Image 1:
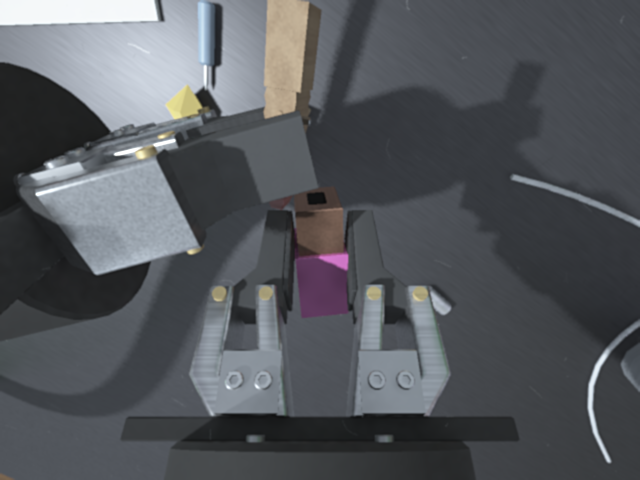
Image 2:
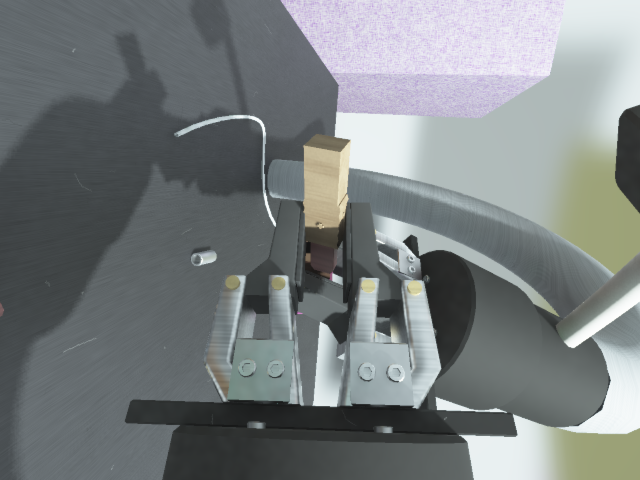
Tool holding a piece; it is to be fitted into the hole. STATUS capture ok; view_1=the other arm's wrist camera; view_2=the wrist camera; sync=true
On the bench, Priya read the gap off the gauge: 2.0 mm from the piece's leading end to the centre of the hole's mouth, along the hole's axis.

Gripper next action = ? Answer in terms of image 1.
Swing the piece's tail end 10° to the left, pivoting on its tip. Roll it 20° anticlockwise, as seen from its tail end. Move the piece 13.4 mm to the right and 7.7 mm away from the viewer. Then push it straight in.
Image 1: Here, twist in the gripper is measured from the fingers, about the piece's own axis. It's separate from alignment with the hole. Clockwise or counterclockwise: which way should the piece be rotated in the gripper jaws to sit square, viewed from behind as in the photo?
Counterclockwise
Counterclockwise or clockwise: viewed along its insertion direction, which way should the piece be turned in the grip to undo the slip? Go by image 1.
It should be turned counterclockwise in the grip.
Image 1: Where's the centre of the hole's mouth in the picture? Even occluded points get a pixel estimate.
(316, 198)
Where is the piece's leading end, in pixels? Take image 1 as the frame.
(280, 204)
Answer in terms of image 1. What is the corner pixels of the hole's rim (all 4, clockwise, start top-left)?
(306, 192), (324, 191), (327, 203), (307, 205)
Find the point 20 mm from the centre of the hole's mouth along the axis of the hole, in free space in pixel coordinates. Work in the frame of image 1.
(313, 145)
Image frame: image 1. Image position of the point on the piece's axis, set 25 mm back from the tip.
(286, 132)
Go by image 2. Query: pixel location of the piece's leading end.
(323, 268)
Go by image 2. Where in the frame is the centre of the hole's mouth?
(308, 247)
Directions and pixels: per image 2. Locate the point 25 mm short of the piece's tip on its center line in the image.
(325, 223)
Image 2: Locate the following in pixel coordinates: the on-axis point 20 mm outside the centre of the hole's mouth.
(307, 218)
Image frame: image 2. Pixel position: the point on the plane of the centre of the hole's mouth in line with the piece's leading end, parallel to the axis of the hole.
(323, 271)
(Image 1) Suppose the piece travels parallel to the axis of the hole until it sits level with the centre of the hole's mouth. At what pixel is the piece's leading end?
(281, 209)
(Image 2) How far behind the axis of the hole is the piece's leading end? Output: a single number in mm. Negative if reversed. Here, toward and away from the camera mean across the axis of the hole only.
-13.7
